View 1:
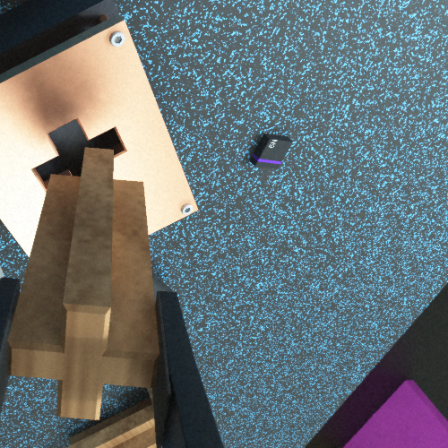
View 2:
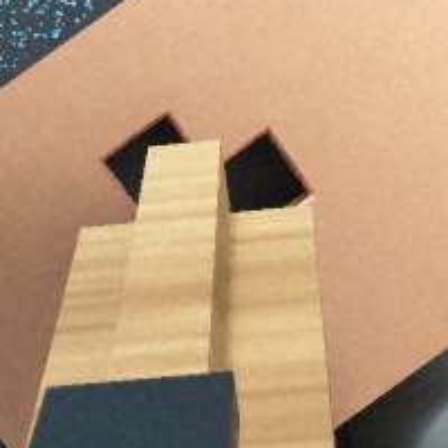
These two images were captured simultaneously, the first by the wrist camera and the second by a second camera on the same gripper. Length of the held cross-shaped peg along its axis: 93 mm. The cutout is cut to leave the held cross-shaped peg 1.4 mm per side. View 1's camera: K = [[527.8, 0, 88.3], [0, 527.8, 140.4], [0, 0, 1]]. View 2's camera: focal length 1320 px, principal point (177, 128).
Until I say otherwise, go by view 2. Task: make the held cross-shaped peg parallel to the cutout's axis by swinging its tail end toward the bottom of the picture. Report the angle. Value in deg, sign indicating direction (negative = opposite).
-20
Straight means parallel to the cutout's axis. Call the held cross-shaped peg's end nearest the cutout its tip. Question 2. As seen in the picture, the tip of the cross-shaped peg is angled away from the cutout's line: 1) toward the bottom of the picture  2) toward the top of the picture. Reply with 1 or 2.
2
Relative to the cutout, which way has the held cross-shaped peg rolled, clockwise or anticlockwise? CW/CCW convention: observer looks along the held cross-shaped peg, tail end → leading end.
clockwise
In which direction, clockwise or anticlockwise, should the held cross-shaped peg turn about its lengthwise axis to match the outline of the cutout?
anticlockwise
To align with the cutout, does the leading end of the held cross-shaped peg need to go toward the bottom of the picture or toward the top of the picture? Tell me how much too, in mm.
0.6 mm down
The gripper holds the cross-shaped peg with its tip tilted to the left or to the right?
The tip is tilted to the right.
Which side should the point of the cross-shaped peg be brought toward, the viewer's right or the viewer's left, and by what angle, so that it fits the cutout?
The viewer's left, 6°
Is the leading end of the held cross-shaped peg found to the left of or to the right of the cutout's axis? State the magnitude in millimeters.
1.7 mm left
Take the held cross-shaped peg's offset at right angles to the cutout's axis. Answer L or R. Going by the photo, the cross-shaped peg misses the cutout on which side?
L
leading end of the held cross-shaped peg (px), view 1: (96, 188)
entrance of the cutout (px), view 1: (79, 160)
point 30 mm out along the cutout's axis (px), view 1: (98, 202)
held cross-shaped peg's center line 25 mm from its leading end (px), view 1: (93, 221)
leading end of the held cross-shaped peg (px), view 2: (200, 244)
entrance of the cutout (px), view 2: (199, 228)
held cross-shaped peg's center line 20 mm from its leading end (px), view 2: (195, 307)
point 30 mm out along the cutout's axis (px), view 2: (213, 254)
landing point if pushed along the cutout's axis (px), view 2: (190, 225)
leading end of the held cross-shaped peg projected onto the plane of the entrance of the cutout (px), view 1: (82, 157)
